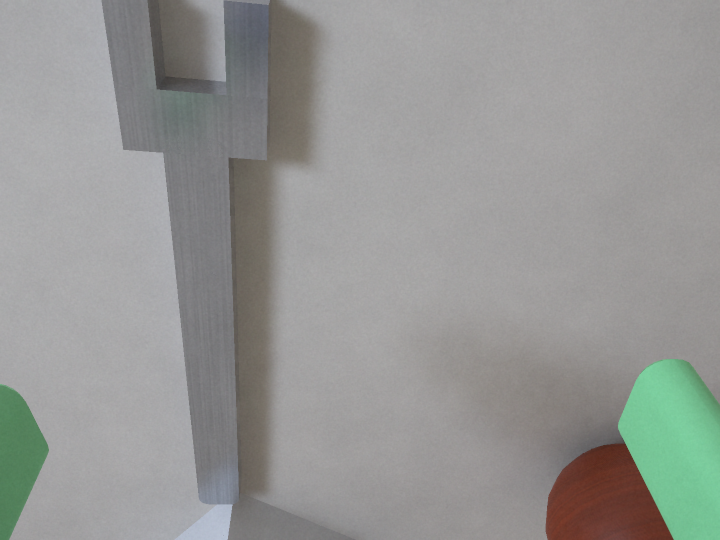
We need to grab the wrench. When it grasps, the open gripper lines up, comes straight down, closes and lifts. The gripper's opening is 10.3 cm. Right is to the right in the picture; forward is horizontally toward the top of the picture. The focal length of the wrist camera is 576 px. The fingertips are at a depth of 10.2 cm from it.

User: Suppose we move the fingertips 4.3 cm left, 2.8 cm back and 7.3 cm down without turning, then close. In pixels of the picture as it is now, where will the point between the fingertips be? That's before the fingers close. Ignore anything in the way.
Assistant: (193, 285)

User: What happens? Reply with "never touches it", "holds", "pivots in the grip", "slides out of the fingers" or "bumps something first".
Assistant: holds

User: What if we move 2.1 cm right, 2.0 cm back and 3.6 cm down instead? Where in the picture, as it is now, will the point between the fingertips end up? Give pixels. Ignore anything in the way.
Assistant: (422, 344)

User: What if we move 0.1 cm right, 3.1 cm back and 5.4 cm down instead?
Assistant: (340, 330)

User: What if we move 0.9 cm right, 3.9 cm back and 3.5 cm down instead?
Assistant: (371, 400)
